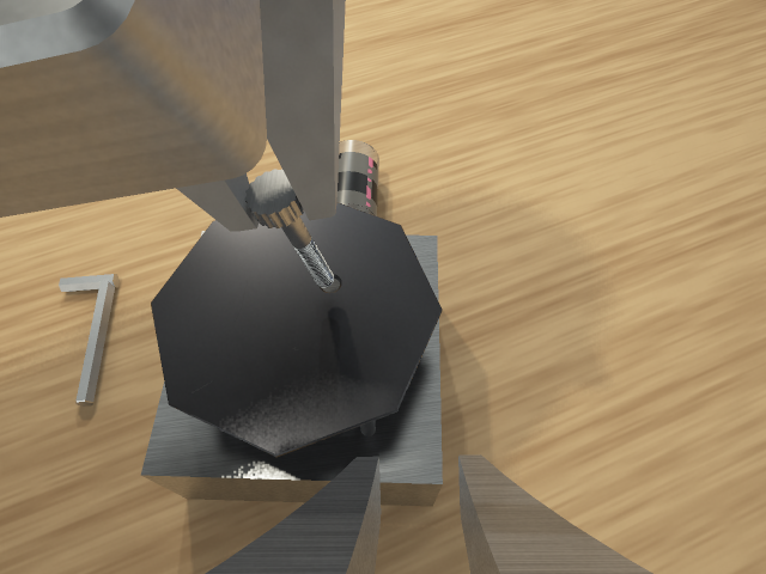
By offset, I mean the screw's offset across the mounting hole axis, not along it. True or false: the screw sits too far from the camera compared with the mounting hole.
False
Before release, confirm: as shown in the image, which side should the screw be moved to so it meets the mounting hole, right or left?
Right
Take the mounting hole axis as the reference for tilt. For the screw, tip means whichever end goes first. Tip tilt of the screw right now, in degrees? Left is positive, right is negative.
-11°
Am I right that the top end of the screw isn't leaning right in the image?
Yes
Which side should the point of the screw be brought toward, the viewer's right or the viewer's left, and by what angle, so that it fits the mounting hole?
The viewer's left, 11°
